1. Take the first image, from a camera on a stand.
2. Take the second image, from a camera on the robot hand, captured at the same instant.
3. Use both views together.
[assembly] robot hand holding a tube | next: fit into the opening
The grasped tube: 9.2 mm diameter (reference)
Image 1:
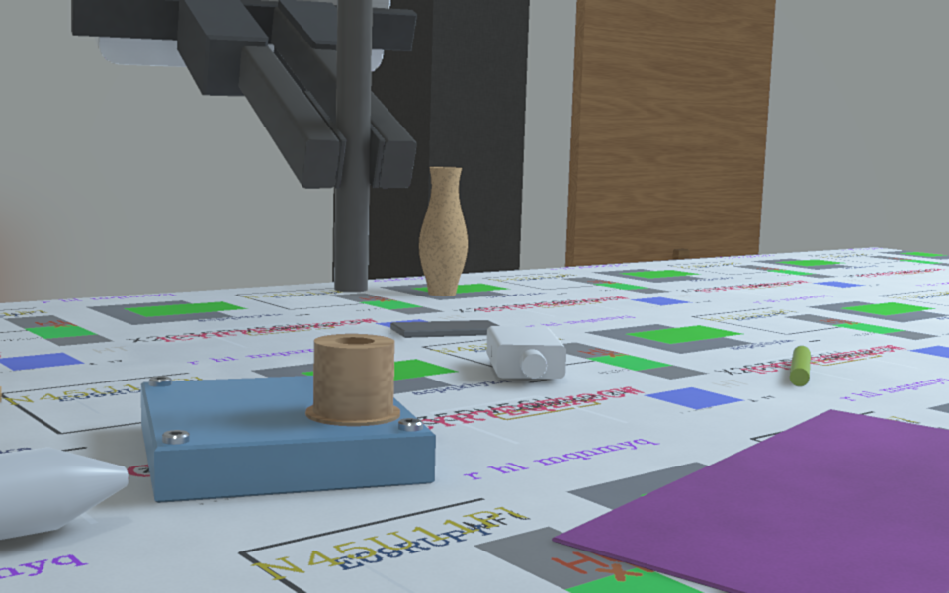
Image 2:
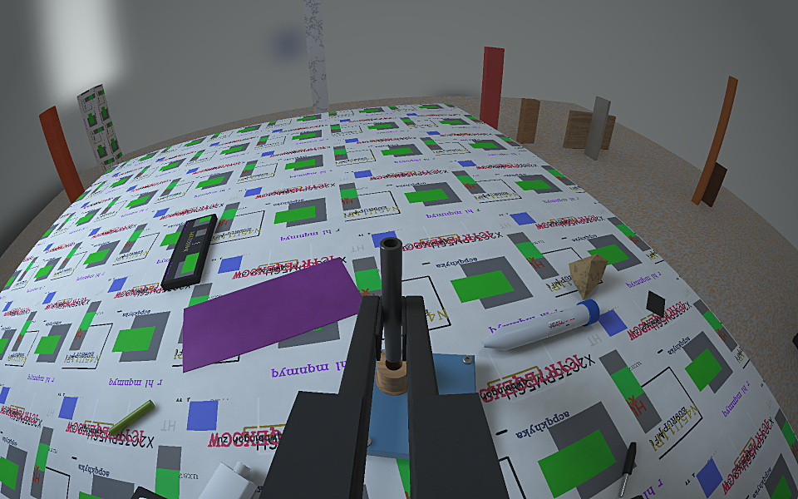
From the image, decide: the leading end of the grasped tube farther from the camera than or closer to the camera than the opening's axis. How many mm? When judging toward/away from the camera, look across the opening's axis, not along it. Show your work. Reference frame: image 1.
Image 1: bottom at [350, 289], opening at [354, 340]
Image 2: bottom at [393, 356], opening at [394, 362]
Let g be the gap along the axis, d the offset away from image 1's camera, and s the offset to the right in image 1
s ≈ -1.3 mm
In image 1 it looks 14.3 mm out along the axis: 0.98 g + 0.18 d = 14.3
In image 2 it looks 3.9 mm out along the axis: 0.51 g - 0.79 d + 0.33 s = 3.9
Solving: g = 13.9 mm, d = 3.5 mm
Answer: 3.5 mm farther

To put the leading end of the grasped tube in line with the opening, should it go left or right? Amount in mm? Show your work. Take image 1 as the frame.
Bottom at [350, 289], opening at [354, 340]
Gap along the axis ≈ 13.9 mm
Pushed straight in, it lands at [350, 338]
Its miss has a component of 4.6 px left
Scale that way ≈ 3.62 px/mm
Offset = 4.6 / 3.62 = 1.3 mm
Answer: 1.3 mm right

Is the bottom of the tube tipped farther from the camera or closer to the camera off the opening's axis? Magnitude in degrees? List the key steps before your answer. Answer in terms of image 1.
If it were straight, the tube would be seen about 82° from end-on
It's seen about 80° from end-on
Its top leans 82 - 80 = 2° closer to the camera, so its bottom points farther from the camera
Answer: 2° farther
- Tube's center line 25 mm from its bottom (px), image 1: [352, 199]
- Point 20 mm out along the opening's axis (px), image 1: [355, 268]
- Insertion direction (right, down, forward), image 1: [-0.03, 0.99, 0.14]
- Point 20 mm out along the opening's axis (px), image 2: [393, 345]
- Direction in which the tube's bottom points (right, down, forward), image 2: [0.00, 0.80, 0.60]
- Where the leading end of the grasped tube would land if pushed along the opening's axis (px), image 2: [394, 367]

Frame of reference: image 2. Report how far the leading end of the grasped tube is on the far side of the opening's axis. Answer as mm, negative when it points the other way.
-3.6

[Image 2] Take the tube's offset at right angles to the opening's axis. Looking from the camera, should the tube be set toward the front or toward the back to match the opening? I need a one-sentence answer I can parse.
It should be set toward the back.
